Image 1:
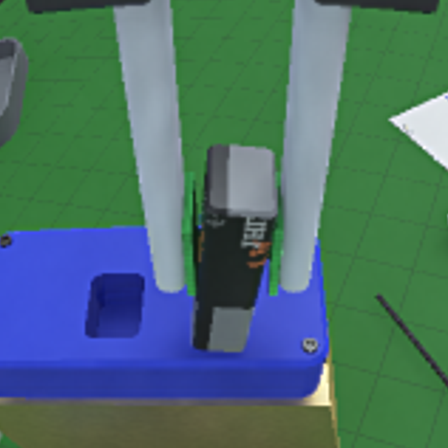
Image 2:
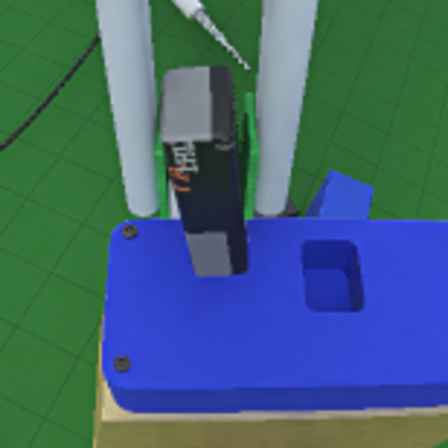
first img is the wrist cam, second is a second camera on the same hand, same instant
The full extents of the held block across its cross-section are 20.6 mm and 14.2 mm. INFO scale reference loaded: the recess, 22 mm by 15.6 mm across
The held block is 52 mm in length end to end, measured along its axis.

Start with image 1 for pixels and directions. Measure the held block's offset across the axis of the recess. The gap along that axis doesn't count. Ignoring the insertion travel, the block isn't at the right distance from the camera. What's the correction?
Move it farther from the camera.

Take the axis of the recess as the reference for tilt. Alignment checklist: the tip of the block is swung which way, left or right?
left

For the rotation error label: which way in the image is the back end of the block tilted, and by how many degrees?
Right, 6°

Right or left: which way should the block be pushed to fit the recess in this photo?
It should be pushed to the left.
